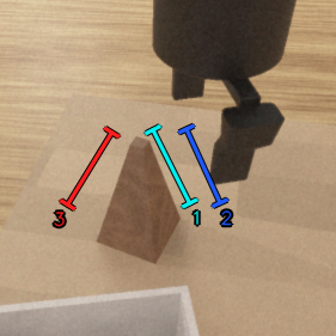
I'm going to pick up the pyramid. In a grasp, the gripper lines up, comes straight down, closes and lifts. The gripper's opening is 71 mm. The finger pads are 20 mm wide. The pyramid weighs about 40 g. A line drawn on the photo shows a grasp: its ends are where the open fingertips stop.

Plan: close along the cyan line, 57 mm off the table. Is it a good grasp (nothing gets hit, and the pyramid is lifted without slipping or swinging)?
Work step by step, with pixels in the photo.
Open fingertips: [152, 129] and [189, 203]
Way in: clear.
The fingers overlap it by 10 mm from their tips.
They only catch its edge, so the first finger pushes it aside.
Answer: No.
